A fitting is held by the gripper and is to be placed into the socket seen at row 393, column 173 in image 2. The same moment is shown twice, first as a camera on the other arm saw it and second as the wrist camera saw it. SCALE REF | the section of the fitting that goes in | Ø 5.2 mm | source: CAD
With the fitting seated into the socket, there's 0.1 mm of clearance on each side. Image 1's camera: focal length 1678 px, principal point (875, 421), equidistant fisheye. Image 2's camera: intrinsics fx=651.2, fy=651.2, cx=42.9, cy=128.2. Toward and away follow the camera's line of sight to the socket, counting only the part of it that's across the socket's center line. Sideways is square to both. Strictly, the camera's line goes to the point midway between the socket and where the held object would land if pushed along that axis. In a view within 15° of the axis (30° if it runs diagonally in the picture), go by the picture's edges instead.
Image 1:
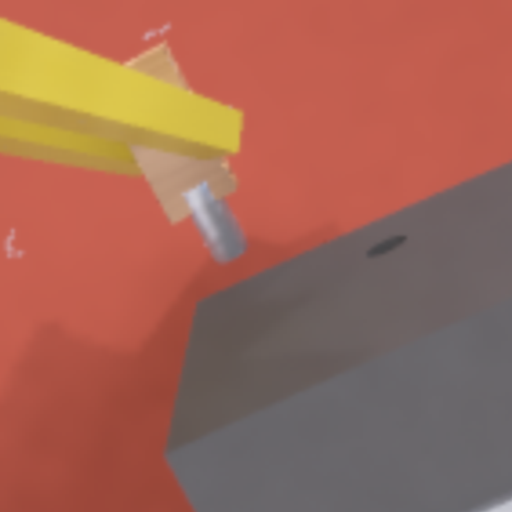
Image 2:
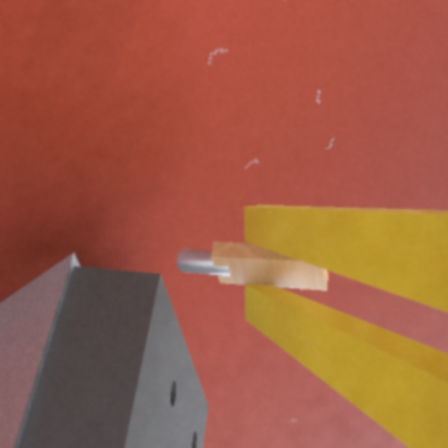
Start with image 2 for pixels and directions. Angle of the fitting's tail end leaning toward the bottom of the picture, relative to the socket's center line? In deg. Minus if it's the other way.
-1

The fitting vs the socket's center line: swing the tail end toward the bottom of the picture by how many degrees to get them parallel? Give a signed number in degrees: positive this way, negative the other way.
1

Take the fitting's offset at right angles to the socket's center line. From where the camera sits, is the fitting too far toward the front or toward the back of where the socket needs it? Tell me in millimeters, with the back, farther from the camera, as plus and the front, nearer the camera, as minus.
-9.3 mm

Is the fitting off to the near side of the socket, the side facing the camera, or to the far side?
near

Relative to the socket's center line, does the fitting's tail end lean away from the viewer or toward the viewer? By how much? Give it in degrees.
toward, 3°

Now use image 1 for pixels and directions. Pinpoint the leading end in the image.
(233, 254)

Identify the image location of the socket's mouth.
(386, 246)

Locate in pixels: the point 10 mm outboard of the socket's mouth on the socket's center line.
(353, 173)

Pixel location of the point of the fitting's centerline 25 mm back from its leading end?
(147, 94)

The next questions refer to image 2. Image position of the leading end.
(180, 260)

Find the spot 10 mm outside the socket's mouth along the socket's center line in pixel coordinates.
(218, 401)

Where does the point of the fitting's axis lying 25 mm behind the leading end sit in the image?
(299, 267)

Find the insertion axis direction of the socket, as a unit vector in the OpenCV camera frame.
[-0.90, 0.01, 0.43]

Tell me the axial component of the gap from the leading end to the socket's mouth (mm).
1.9 mm

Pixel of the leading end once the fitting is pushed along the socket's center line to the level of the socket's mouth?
(171, 259)

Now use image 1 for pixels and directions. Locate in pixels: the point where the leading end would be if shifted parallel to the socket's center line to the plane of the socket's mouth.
(239, 266)

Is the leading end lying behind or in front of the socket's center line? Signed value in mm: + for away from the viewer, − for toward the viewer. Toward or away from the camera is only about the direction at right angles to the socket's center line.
23.9

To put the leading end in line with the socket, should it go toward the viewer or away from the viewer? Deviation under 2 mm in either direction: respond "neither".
toward
